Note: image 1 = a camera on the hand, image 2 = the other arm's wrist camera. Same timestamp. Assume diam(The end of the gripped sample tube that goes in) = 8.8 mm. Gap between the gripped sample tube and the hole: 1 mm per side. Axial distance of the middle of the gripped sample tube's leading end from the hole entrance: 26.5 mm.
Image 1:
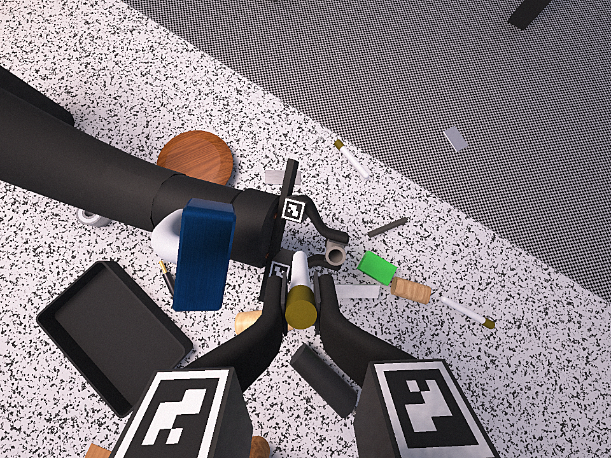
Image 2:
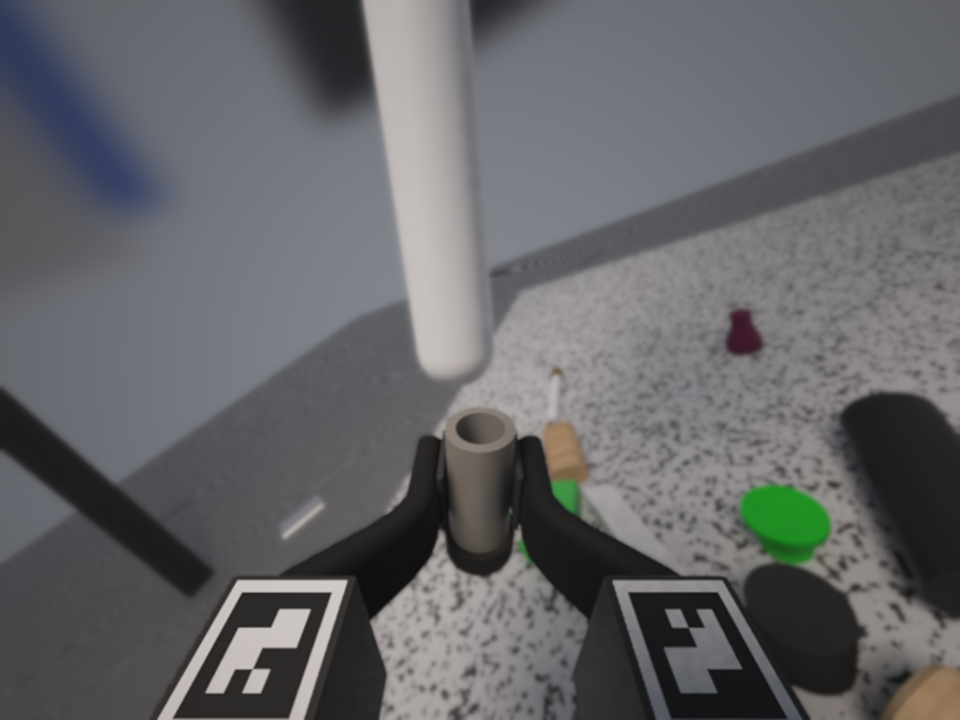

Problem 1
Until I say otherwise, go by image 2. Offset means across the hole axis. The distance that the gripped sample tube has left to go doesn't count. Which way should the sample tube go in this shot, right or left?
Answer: It should go right.
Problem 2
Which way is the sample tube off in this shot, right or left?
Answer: It's off to the left.
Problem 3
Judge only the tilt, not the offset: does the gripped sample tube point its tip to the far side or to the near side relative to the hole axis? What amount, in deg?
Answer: near side, 8°
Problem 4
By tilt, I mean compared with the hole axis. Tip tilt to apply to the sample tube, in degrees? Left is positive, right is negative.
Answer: +5°
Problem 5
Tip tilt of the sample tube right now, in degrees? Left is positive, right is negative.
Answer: -5°
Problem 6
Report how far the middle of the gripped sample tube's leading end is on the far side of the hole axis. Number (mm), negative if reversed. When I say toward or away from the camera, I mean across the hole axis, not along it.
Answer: -24.7
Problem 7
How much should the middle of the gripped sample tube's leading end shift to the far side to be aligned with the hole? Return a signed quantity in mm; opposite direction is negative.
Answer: 24.7
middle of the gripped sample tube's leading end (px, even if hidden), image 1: (299,256)
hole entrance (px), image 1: (335,256)
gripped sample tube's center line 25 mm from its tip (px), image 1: (300,269)
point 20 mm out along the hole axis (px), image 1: (336,266)
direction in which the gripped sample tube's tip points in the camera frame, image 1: [-0.03, -0.16, 0.99]
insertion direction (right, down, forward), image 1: [0.12, -0.21, 0.97]
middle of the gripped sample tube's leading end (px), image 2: (460,383)
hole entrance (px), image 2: (480,427)
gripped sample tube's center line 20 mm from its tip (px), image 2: (439,199)
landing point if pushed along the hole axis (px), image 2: (464,529)
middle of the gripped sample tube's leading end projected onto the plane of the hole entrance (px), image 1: (304,244)
